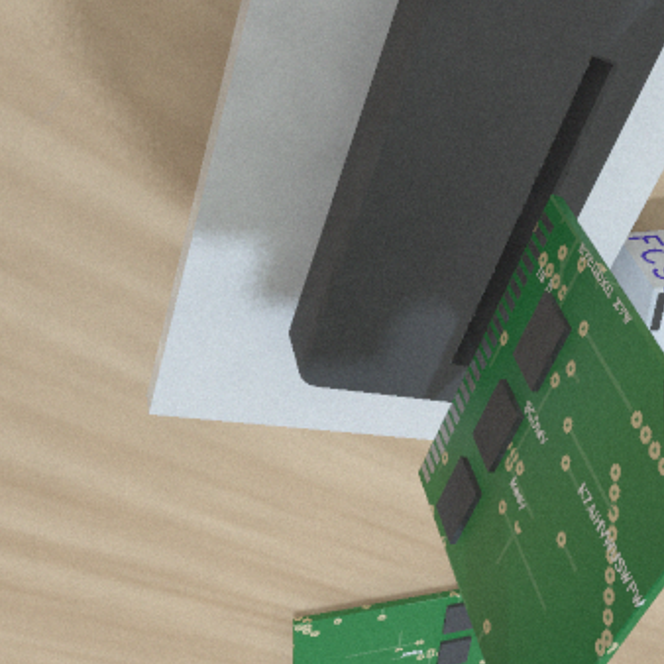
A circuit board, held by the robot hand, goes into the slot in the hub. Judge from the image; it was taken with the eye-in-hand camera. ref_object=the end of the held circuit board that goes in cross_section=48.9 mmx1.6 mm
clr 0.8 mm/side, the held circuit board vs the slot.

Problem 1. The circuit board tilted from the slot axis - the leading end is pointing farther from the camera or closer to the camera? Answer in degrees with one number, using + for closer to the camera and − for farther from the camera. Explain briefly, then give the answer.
If it were straight, the circuit board would be seen about 43° from end-on
It's seen about 43° from end-on
Its tail end leans 43 - 43 = 0°
Final answer: 0
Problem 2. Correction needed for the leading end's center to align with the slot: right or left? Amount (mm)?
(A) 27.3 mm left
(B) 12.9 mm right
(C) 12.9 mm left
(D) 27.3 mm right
B
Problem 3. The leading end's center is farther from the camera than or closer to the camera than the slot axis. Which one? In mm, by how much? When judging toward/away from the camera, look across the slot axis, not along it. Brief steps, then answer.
Leading end at (482, 347), slot at (525, 230)
Gap along the axis ≈ 11.2 mm
Pushed straight in, it lands at (460, 299)
Its miss has a component of 31.4 px farther from the camera
Scale that way ≈ 5.6 px/mm
Offset = 31.4 / 5.6 = 5.6 mm
Final answer: farther, 5.6 mm
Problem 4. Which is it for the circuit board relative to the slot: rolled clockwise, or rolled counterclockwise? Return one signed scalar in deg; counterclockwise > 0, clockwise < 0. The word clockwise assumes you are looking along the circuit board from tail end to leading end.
0
